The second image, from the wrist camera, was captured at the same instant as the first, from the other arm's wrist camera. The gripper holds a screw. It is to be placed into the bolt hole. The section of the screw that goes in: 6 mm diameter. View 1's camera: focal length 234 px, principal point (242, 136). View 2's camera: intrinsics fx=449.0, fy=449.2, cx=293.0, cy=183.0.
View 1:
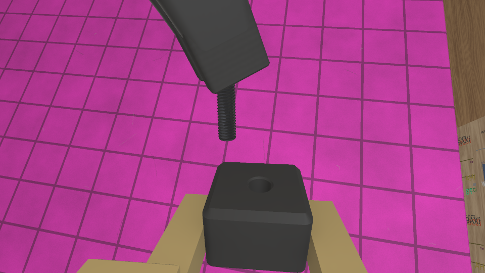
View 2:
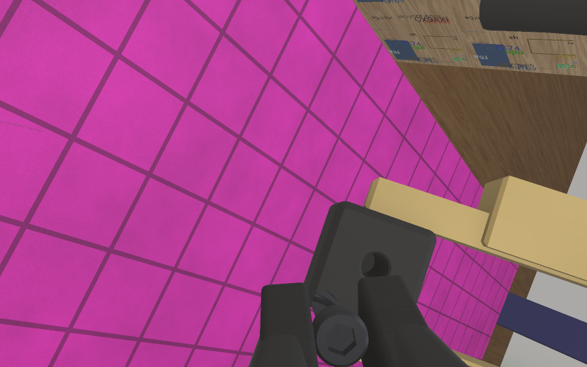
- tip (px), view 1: (227, 137)
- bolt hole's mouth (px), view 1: (259, 184)
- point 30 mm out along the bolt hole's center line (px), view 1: (263, 85)
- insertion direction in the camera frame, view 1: [0.00, 0.91, 0.41]
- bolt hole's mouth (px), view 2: (375, 267)
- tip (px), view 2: (323, 302)
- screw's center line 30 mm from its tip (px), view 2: (339, 336)
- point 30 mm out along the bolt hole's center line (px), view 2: (407, 284)
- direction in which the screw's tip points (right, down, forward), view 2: [-0.02, 0.08, 1.00]
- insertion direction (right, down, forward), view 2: [-0.02, 0.08, 1.00]
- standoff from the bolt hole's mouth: 10 mm
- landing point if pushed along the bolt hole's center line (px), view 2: (320, 295)
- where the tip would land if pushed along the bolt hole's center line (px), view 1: (228, 163)

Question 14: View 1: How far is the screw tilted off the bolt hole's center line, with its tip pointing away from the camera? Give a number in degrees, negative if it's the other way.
0

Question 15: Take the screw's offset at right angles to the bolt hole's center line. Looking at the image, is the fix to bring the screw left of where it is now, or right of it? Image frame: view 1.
The fix is to bring it right.

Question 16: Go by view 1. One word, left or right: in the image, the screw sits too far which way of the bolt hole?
left

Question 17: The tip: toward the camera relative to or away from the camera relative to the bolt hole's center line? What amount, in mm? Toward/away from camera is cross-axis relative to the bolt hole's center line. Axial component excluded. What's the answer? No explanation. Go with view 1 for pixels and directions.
away, 12 mm

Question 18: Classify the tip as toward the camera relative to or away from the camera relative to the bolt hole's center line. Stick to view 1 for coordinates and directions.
away

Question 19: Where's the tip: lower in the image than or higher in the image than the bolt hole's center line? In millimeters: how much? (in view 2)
lower, 7 mm

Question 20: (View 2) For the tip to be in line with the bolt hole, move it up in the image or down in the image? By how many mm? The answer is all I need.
up, 7 mm
